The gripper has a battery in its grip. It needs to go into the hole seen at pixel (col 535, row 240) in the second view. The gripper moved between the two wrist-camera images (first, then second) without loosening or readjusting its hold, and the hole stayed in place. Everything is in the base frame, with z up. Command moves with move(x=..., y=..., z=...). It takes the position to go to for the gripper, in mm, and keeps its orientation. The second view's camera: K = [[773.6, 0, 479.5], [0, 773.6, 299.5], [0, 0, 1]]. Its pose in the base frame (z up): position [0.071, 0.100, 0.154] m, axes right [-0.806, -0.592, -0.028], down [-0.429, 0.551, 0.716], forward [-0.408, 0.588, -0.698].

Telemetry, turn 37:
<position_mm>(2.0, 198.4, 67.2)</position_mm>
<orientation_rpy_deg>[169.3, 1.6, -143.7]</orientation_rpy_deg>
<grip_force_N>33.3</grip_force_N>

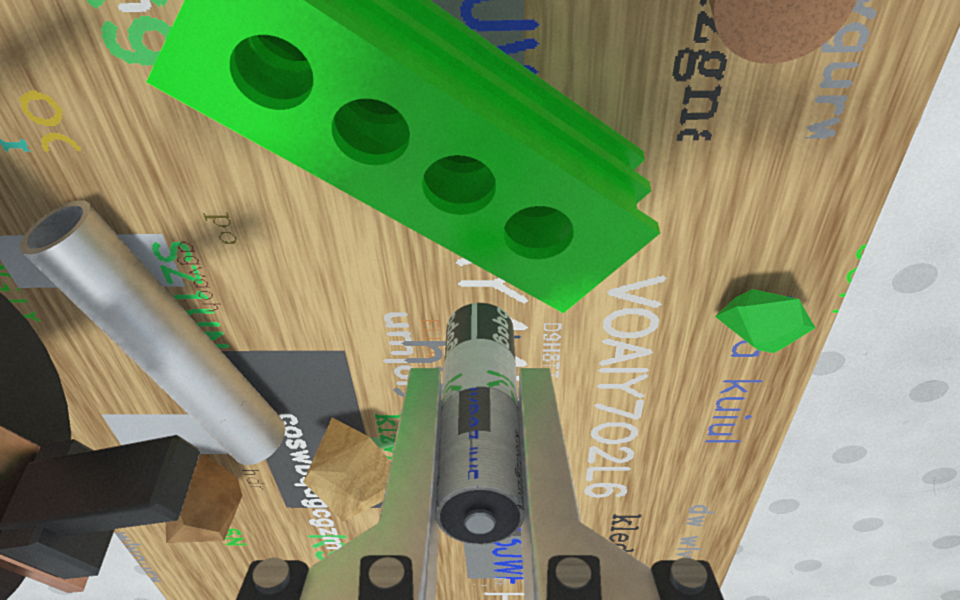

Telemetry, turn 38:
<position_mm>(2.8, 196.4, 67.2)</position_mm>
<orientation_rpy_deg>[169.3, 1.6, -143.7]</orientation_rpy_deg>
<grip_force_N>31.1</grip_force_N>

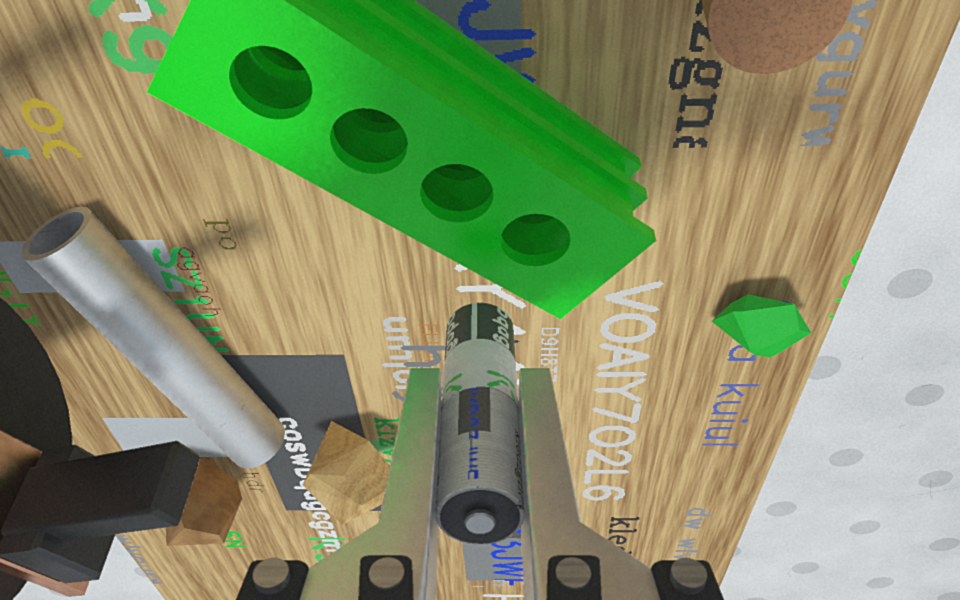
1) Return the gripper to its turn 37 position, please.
move(x=2.0, y=198.4, z=67.2)

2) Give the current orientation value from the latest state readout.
[169.3, 1.6, -143.7]

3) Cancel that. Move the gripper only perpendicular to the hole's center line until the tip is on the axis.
move(x=1.5, y=178.9, z=67.2)
